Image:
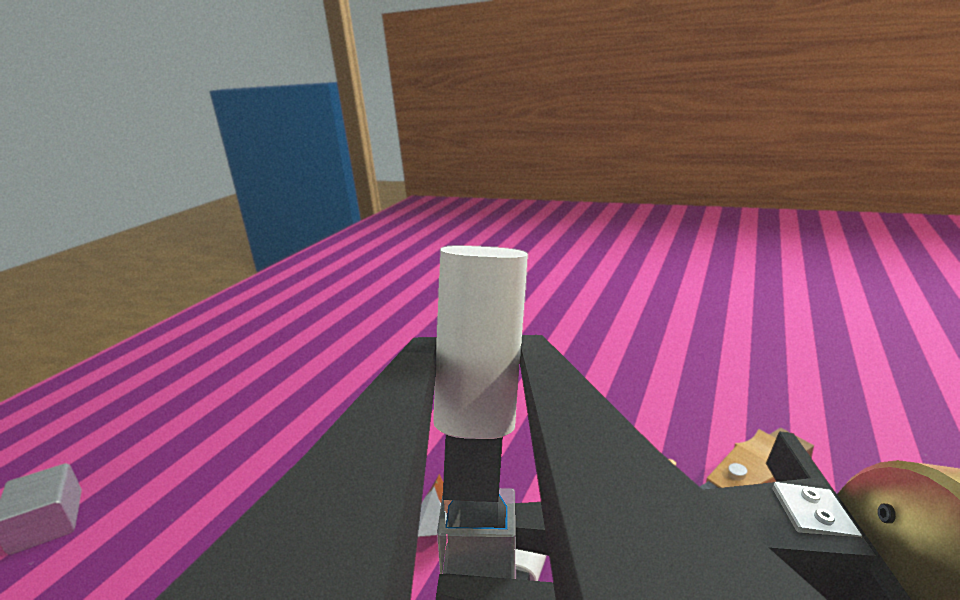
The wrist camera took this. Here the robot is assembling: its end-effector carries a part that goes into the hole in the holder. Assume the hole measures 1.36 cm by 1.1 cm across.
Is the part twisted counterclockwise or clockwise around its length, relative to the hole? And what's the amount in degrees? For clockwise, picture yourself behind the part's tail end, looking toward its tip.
Counterclockwise, 3°
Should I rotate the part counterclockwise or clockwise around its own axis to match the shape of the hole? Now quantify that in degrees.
Clockwise, 3°
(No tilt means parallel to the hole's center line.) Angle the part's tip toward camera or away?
away
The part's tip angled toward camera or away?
toward
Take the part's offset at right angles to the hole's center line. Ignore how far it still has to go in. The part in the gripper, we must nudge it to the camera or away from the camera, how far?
To the camera, 2.4 mm.
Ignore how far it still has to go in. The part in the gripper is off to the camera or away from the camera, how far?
Away from the camera, 2.4 mm.
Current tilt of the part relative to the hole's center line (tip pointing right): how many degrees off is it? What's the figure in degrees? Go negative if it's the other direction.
-5
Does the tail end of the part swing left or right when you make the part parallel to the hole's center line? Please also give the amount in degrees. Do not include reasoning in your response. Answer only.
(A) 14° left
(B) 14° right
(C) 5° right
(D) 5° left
D
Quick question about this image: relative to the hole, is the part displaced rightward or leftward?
It's displaced leftward.
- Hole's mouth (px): (477, 509)
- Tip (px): (470, 489)
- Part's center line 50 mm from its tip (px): (482, 286)
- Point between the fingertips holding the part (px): (477, 343)
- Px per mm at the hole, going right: 4.2
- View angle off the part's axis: 59°
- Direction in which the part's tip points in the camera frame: [-0.06, 0.97, 0.22]
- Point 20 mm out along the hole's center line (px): (475, 442)
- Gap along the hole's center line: 4.1 mm
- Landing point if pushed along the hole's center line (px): (470, 502)
